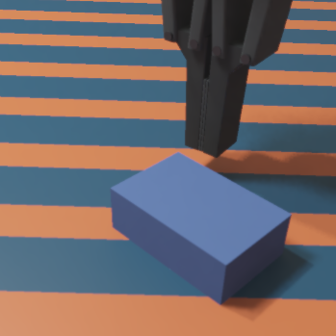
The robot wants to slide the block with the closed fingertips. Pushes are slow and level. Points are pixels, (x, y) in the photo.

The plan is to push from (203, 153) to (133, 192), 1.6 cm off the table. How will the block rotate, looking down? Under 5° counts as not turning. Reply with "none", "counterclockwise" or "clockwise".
counterclockwise
